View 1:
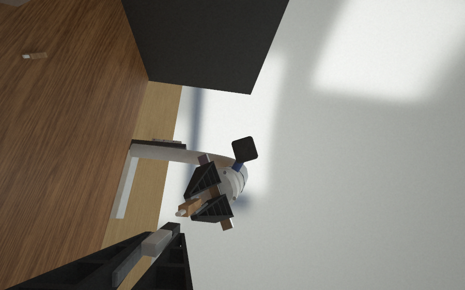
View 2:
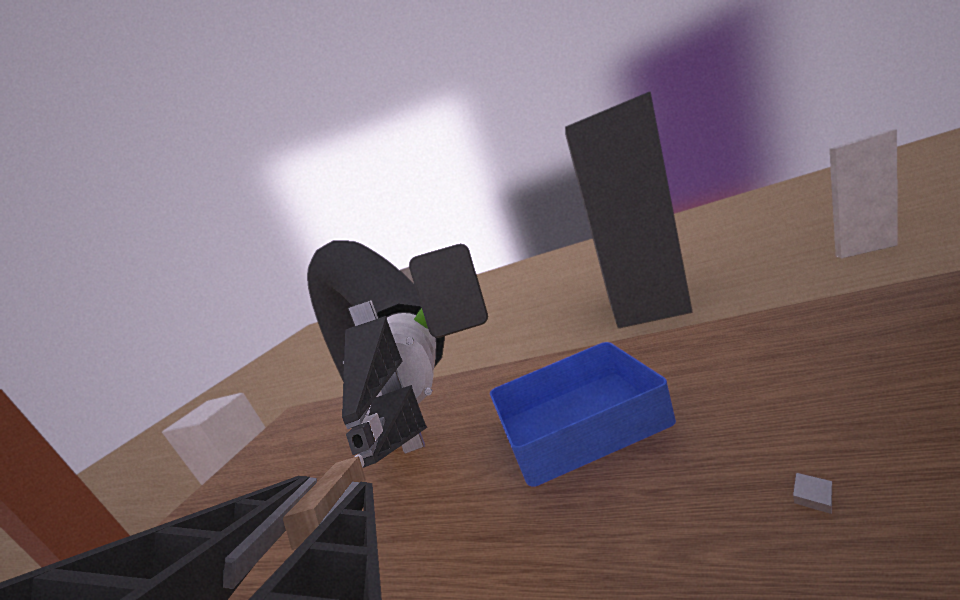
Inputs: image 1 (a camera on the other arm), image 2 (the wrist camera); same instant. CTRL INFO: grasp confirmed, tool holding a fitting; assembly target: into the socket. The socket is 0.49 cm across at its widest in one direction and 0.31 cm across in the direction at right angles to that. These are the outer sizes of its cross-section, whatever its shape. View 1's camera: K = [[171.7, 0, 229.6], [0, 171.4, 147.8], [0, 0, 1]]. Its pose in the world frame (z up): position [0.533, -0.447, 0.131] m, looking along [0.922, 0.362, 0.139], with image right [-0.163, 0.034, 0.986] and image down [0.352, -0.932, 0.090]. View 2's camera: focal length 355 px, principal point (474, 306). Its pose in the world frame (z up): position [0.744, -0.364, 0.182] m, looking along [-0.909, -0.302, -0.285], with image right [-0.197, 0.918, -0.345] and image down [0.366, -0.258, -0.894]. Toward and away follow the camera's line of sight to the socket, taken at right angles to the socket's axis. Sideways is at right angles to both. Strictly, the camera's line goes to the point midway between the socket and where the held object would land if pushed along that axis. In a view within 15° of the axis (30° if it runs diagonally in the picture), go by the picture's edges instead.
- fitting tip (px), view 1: (178, 214)
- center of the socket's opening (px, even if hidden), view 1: (173, 227)
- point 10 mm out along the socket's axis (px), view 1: (181, 221)
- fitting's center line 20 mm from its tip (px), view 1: (189, 207)
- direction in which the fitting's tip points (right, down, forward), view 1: [-0.16, -0.08, -0.98]
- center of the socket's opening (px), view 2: (357, 441)
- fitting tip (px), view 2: (359, 461)
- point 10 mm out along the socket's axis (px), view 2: (349, 450)
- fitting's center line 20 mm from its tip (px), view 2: (334, 491)
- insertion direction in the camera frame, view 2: [-0.04, 0.07, 1.00]
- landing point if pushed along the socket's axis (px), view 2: (369, 448)
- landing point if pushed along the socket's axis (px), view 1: (168, 222)
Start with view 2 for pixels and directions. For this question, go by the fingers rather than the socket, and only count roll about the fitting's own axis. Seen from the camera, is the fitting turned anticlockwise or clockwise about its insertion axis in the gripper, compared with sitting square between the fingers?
Anticlockwise
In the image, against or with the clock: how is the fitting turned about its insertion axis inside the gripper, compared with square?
against the clock
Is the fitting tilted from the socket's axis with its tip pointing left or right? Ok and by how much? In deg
4° right
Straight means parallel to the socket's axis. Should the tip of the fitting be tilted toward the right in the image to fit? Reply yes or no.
no
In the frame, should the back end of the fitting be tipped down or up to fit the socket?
up
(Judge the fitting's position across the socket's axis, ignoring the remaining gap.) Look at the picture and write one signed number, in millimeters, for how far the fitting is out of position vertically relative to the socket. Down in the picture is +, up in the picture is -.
+3 mm
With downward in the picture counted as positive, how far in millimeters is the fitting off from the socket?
+3 mm
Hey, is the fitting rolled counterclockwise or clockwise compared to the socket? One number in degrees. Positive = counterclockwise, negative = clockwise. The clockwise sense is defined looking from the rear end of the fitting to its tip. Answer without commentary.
-2
